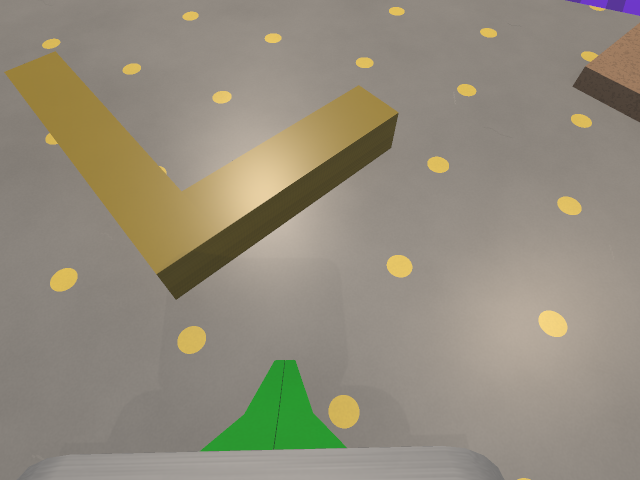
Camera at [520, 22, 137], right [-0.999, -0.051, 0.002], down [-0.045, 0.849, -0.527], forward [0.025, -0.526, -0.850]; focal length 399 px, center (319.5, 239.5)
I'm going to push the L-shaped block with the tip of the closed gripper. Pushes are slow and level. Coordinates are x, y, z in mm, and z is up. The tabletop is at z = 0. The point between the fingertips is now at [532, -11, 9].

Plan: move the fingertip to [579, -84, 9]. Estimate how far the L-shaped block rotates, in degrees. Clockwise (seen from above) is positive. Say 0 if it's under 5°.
0
